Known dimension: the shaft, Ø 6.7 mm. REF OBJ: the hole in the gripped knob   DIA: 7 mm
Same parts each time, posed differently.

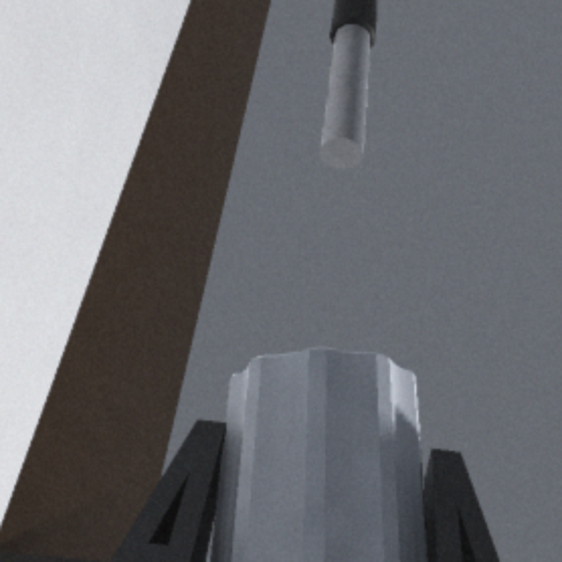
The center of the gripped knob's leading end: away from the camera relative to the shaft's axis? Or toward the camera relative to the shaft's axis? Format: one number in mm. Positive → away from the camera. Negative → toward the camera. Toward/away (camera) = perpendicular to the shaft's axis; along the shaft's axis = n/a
5.0
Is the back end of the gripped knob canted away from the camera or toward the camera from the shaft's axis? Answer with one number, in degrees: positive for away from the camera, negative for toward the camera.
10
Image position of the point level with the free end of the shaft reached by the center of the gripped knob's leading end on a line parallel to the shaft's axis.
[341, 176]
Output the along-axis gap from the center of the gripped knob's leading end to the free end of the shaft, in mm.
29.8 mm

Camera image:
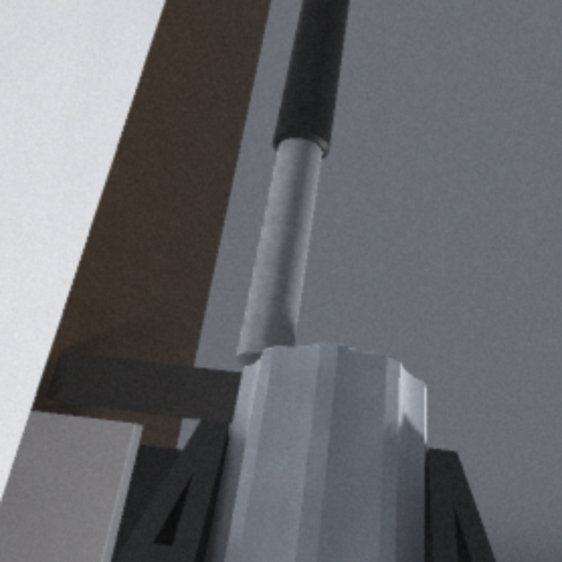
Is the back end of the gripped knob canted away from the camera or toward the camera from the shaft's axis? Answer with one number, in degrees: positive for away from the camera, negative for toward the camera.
-5
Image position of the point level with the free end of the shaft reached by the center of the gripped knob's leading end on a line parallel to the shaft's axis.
[335, 369]
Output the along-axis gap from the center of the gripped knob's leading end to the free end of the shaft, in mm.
1.3 mm

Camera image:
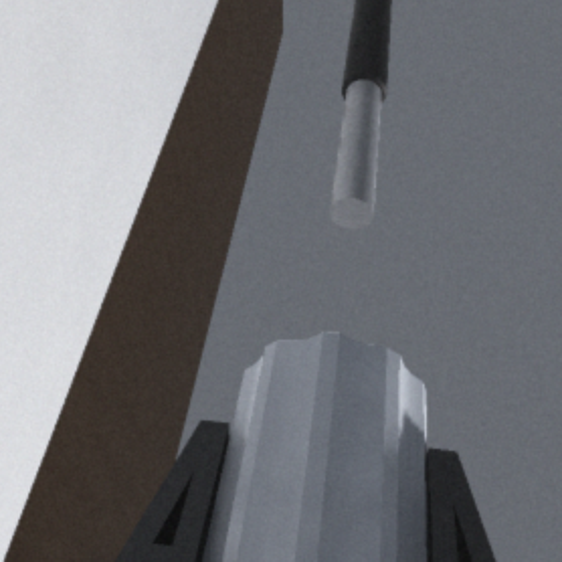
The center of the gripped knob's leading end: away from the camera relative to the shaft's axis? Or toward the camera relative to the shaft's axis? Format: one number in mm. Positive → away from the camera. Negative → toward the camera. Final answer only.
0.0
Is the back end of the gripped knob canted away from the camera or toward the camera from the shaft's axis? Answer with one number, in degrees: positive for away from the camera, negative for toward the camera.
0
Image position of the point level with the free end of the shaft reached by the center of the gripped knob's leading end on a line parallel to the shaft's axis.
[351, 213]
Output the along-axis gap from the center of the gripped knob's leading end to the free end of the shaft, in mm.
25.5 mm

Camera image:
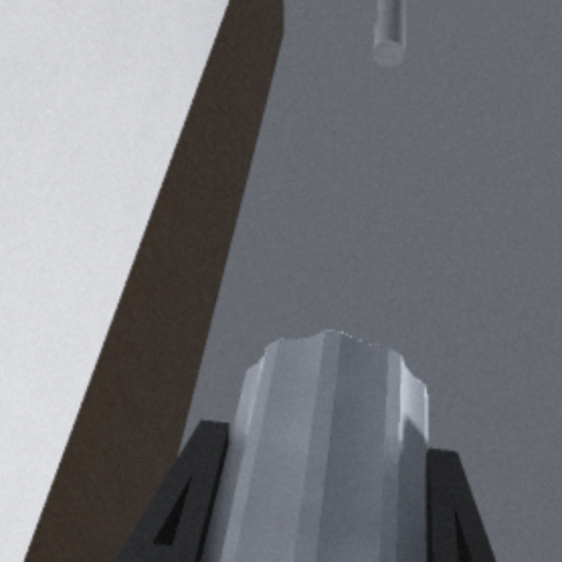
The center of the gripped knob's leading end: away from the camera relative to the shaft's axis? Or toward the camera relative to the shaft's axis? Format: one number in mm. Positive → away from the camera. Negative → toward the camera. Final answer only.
0.5
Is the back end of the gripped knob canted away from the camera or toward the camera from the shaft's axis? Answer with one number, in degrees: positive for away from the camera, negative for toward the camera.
-2
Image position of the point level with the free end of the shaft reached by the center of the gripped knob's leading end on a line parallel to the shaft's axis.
[368, 54]
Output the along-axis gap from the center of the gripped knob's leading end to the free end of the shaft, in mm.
67.9 mm

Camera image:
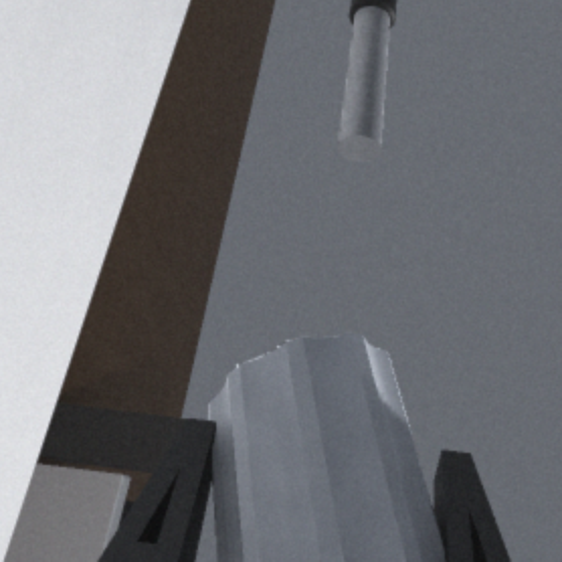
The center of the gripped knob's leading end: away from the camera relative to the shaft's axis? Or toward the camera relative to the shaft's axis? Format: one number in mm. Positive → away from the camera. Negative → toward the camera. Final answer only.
2.8
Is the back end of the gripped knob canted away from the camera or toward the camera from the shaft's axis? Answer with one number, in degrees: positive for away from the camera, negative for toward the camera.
-8
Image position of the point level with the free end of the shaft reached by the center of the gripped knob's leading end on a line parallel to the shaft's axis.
[332, 156]
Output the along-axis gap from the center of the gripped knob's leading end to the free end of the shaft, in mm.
31.3 mm

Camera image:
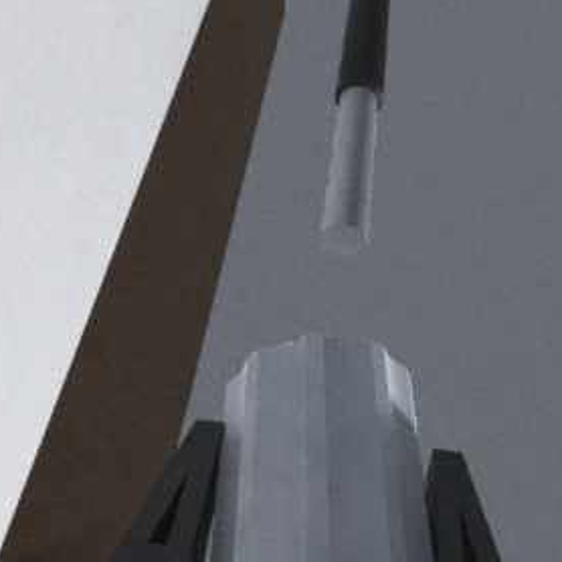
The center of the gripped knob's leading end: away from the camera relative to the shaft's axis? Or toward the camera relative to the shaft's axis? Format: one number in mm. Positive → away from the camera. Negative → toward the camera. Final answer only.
3.2
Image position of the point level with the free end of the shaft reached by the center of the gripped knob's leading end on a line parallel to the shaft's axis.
[334, 254]
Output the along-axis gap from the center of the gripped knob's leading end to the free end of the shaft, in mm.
17.5 mm

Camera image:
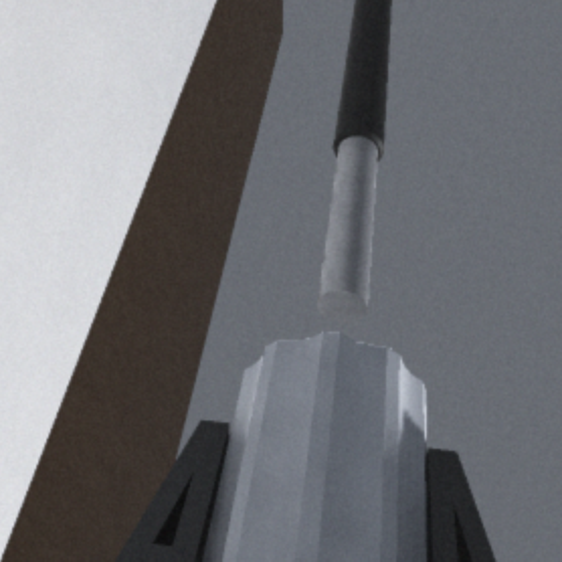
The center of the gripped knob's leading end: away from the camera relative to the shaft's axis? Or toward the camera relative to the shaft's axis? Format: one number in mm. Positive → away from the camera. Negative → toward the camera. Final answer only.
0.1
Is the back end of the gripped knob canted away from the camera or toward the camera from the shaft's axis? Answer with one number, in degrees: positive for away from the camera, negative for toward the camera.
0
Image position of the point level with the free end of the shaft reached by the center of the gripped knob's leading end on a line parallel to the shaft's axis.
[342, 307]
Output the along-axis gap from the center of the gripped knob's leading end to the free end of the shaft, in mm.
10.1 mm

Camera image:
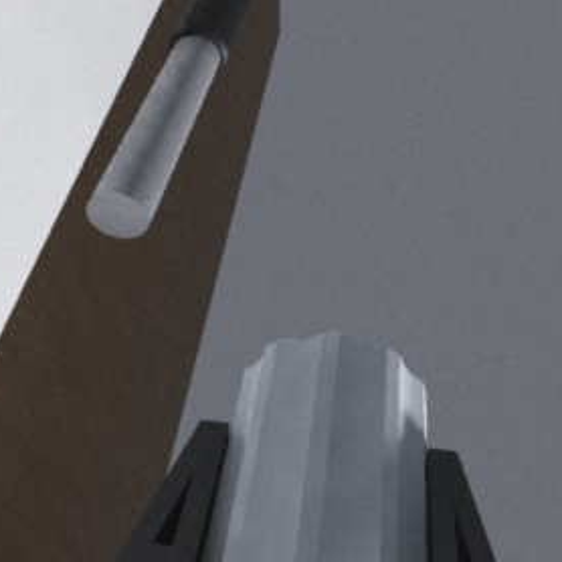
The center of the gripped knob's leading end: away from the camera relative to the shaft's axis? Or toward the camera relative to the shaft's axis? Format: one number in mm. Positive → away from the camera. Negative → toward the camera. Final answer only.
18.8
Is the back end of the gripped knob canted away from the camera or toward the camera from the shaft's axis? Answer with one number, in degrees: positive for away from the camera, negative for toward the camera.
0
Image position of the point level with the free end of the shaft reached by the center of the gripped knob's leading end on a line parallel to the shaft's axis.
[335, 375]
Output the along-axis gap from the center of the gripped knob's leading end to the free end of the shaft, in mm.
1.5 mm
